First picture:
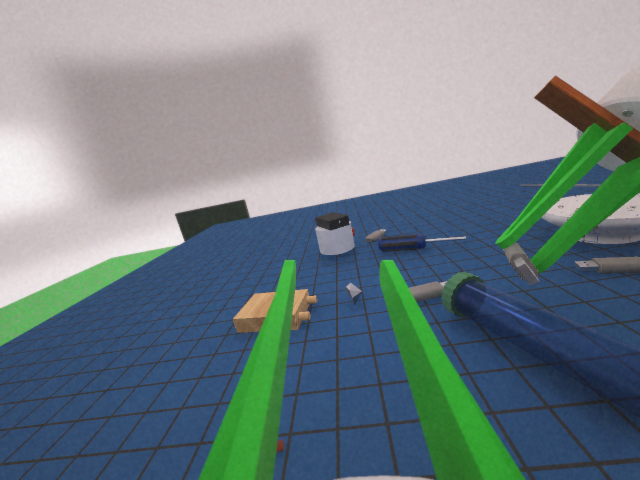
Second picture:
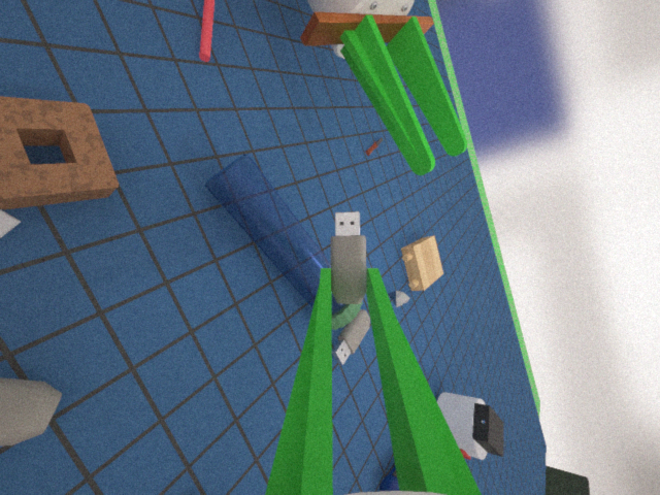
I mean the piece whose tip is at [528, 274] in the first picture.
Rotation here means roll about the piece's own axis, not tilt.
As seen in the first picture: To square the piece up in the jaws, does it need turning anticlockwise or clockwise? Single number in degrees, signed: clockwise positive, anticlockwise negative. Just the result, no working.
-12
